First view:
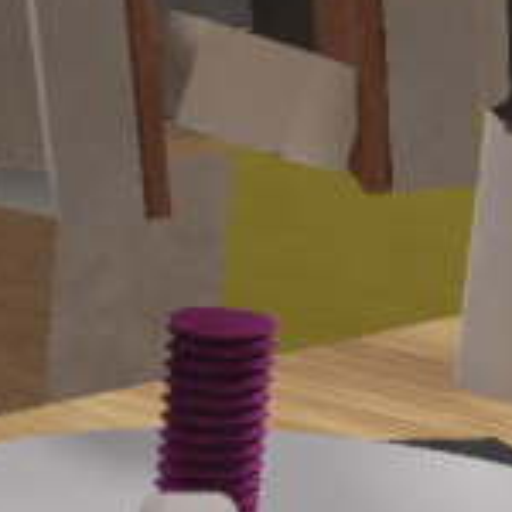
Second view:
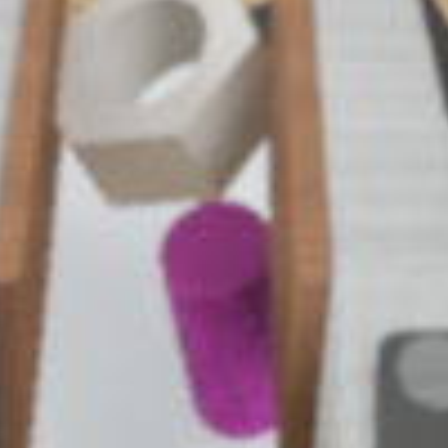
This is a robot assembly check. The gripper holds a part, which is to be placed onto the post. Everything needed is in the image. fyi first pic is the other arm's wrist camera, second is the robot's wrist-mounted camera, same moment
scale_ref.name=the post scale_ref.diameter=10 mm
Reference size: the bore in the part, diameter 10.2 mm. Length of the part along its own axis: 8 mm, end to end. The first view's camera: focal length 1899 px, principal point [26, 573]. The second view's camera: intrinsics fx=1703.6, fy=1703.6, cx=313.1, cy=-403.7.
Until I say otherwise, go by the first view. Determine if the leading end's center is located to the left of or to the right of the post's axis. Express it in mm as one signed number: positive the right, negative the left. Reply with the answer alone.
0

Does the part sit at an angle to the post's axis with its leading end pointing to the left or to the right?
left

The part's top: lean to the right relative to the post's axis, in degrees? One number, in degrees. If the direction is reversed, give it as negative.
13

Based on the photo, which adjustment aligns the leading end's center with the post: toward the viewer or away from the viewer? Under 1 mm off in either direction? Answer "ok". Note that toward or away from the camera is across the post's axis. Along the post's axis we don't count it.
ok

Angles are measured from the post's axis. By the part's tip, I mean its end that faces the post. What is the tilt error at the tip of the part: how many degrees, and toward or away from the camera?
4° toward the camera

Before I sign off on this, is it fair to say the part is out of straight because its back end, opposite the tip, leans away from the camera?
Yes
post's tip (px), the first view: [223, 317]
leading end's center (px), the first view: [240, 140]
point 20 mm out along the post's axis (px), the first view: [244, 86]
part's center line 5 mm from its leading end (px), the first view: [259, 83]
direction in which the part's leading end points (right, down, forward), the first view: [-0.29, 0.92, 0.27]
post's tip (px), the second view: [215, 243]
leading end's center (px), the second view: [187, 116]
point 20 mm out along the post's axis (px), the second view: [179, 75]
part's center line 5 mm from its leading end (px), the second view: [163, 77]
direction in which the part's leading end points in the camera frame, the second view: [0.34, 0.77, 0.54]
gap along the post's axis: 15 mm
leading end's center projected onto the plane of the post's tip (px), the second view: [214, 244]
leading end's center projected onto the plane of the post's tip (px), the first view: [223, 317]

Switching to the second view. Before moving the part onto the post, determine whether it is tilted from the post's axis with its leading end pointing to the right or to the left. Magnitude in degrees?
right, 14°
